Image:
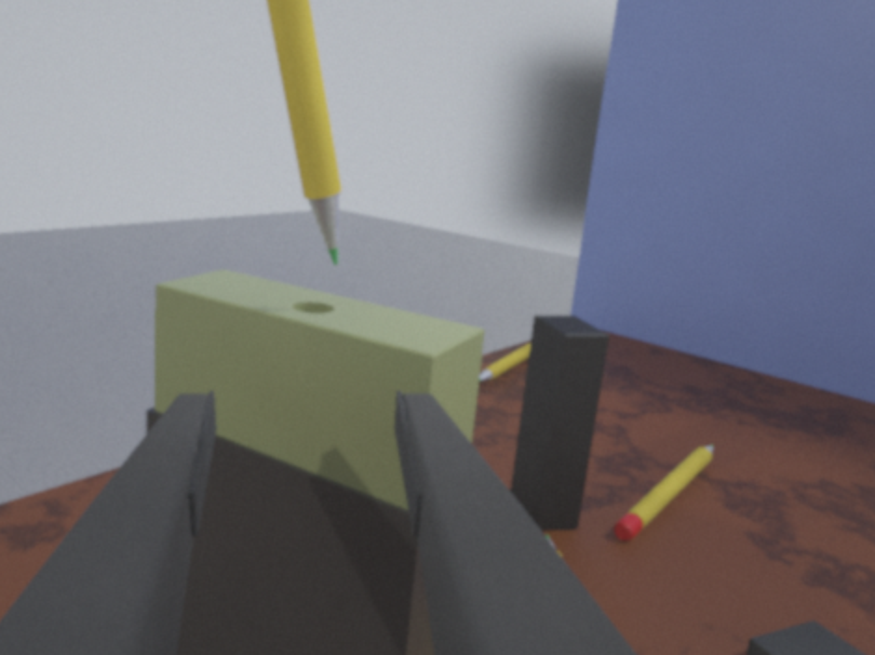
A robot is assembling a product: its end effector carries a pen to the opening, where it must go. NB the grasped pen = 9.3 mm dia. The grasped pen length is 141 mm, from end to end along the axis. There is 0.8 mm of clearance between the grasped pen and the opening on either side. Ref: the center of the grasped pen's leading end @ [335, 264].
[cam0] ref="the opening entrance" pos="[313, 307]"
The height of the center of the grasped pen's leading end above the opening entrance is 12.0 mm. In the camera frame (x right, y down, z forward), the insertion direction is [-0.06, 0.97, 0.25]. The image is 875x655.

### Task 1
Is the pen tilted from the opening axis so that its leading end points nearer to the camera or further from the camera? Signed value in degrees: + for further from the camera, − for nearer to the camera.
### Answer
7.9
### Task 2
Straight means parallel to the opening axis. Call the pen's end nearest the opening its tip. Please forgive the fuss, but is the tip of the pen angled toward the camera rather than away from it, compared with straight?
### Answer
No
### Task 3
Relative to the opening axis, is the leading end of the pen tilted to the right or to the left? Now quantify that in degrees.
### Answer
right, 13.4 degrees
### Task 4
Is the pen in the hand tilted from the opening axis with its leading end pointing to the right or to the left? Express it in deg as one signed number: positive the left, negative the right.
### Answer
-13.4
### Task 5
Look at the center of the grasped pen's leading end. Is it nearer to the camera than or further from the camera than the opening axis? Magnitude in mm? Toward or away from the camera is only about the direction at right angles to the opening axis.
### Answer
nearer, 2.3 mm
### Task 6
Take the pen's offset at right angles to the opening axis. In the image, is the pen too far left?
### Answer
No
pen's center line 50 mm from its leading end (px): [297, 55]
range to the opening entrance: 19.0 cm
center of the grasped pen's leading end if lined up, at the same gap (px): [316, 261]
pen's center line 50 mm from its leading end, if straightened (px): [350, 51]
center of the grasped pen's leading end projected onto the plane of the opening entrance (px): [332, 311]
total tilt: 15.5 degrees
